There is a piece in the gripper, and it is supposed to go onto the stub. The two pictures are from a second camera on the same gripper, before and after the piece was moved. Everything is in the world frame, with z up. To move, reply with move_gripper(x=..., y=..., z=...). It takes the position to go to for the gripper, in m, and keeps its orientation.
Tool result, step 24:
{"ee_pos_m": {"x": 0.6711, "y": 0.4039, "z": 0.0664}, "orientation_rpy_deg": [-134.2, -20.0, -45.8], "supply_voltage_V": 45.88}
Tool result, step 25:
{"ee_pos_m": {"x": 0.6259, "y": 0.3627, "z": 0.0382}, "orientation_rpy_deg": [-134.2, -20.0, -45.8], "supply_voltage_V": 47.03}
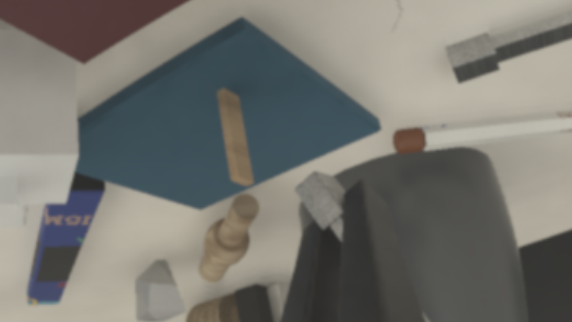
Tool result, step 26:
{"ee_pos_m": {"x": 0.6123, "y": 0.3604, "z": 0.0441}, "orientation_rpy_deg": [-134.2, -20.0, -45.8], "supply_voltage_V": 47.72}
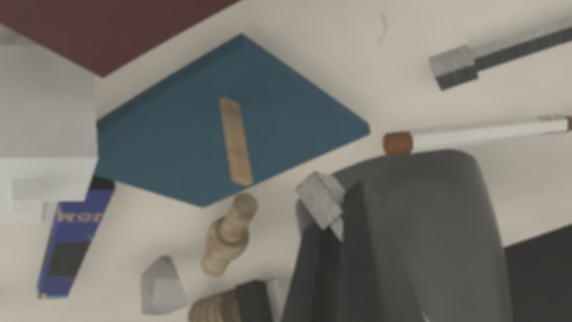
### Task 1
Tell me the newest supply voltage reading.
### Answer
47.72 V
